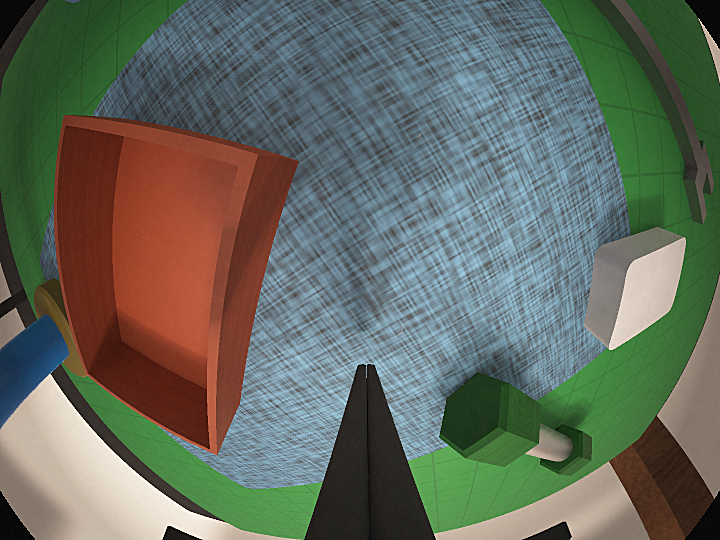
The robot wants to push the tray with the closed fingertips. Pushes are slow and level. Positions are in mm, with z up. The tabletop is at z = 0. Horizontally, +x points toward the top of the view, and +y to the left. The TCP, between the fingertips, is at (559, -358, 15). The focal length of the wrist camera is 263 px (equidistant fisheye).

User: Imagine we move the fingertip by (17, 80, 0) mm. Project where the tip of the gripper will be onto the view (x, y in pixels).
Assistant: (189, 326)

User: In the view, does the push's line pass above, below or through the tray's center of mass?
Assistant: Below it

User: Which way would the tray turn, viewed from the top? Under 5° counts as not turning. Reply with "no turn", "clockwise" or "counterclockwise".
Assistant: clockwise
